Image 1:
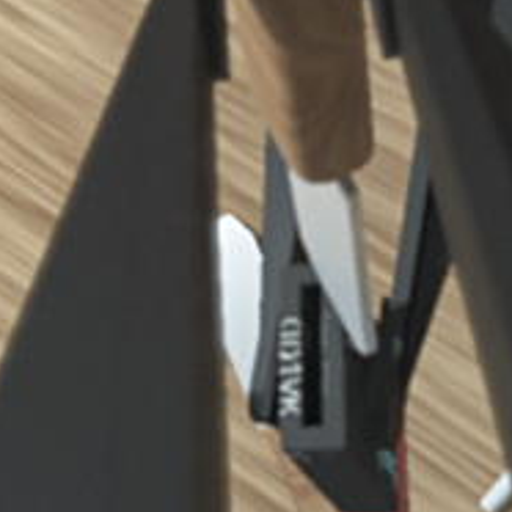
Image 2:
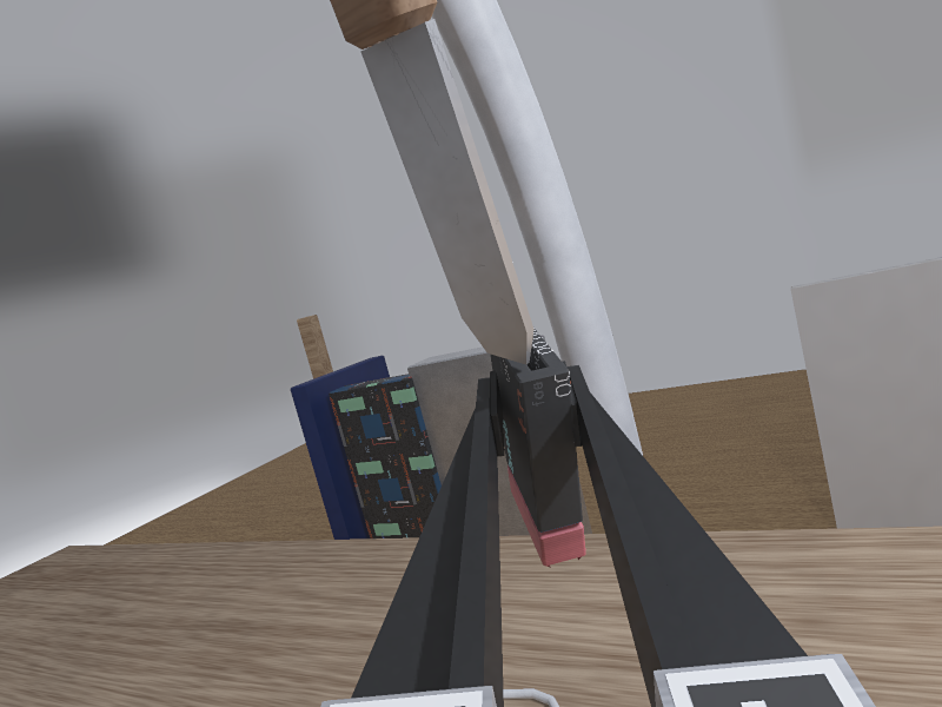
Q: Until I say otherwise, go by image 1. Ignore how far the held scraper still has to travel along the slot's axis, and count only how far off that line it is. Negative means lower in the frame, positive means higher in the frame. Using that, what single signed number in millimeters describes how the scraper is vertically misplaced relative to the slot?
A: +5.4 mm
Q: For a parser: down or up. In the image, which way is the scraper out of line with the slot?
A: up
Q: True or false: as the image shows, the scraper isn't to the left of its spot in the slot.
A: True
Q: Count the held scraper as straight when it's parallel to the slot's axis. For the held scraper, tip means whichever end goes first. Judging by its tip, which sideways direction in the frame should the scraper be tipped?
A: Right
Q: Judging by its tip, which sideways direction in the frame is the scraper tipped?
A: Left
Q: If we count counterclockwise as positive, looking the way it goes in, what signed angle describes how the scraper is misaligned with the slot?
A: 26.6°
